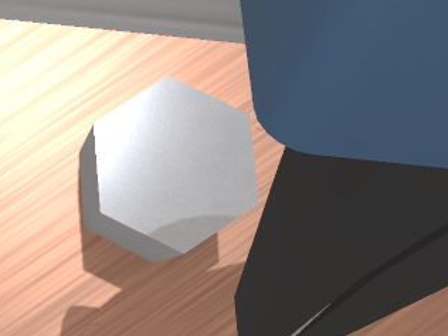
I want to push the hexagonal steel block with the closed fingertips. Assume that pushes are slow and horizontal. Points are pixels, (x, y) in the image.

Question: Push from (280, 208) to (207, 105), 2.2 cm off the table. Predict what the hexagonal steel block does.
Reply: It slides, and turns counterclockwise by about 25° (seen from above).
